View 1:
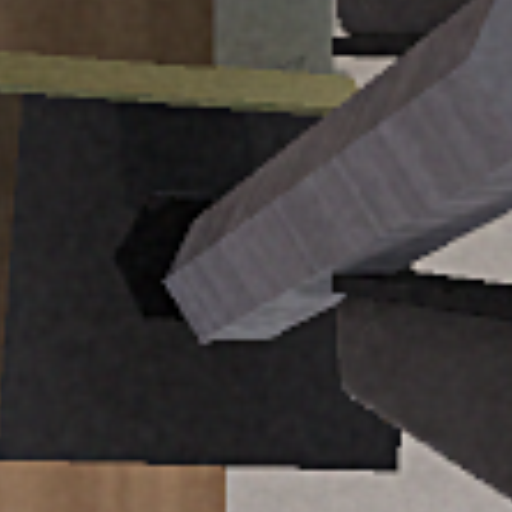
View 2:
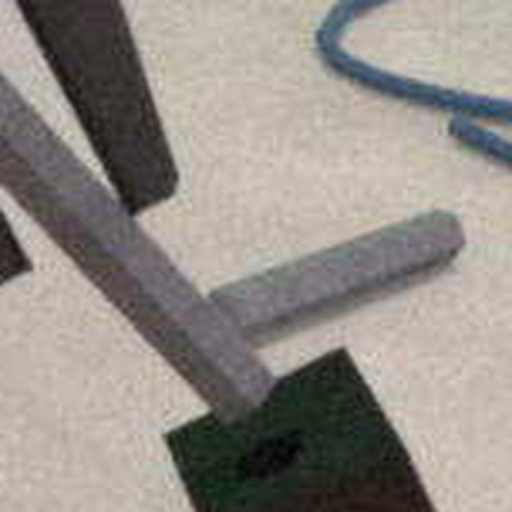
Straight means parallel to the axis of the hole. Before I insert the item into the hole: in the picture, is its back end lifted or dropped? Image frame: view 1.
Lifted
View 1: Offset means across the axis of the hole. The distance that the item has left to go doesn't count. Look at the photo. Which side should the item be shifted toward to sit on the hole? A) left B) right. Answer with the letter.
A
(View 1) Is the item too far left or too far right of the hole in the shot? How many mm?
Right, 1 mm
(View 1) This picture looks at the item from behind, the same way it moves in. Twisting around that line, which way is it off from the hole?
Counterclockwise.
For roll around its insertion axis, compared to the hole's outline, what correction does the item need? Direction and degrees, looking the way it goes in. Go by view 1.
Clockwise 4°
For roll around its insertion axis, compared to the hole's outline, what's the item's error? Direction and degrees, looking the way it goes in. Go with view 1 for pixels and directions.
Counterclockwise 4°
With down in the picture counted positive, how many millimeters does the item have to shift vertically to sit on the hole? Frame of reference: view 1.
-1 mm
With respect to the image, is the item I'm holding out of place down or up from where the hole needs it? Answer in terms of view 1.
down
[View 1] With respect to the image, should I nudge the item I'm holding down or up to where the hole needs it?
up
